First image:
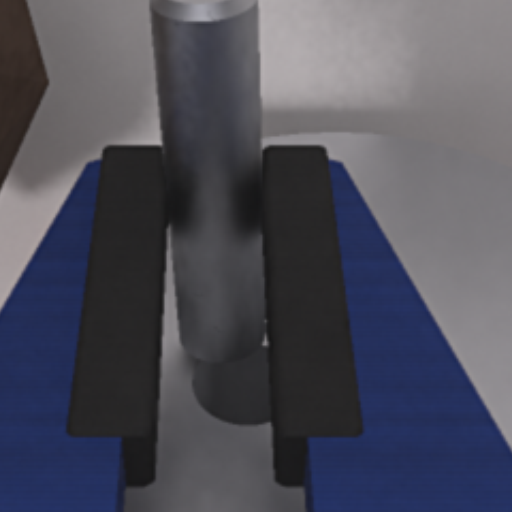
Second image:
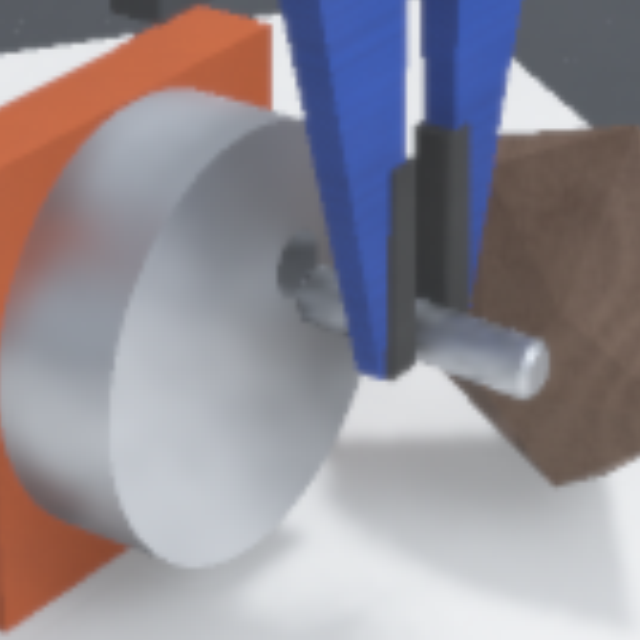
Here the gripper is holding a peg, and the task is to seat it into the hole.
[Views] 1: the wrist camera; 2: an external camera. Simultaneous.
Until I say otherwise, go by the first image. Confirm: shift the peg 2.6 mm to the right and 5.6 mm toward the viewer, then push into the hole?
No. Tilt the peg's tail end 3 deg to the right and 4 deg toward the viewer, pivoting on its leading end. Then make that move, and push it straight in.
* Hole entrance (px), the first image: (246, 382)
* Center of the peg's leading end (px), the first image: (222, 339)
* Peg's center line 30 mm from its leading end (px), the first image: (209, 95)
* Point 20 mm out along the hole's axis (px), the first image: (250, 236)
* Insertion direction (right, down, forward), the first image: [0.00, 0.76, 0.66]
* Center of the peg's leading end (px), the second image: (309, 292)
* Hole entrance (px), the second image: (297, 264)
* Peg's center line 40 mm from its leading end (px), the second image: (535, 370)
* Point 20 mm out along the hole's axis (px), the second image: (405, 297)
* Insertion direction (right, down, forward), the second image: [-0.76, -0.22, 0.61]
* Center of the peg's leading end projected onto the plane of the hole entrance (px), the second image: (307, 291)
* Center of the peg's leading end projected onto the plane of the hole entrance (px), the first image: (222, 342)
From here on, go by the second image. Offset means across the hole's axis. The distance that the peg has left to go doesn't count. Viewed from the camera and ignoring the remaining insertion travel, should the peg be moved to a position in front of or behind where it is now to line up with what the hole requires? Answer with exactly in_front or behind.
in_front
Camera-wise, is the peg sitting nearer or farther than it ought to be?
farther
